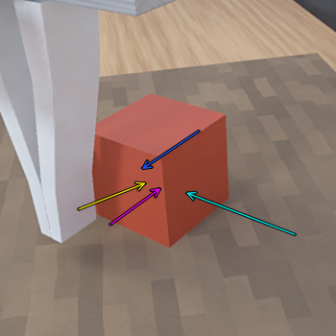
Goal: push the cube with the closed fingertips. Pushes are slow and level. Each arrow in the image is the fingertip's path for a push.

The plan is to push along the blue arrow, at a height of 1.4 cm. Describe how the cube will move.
It slides, and turns counterclockwise by about 15° (seen from above).

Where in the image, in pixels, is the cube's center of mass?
(159, 165)

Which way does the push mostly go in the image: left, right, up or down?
left

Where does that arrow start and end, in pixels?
From (198, 131) to (143, 168)
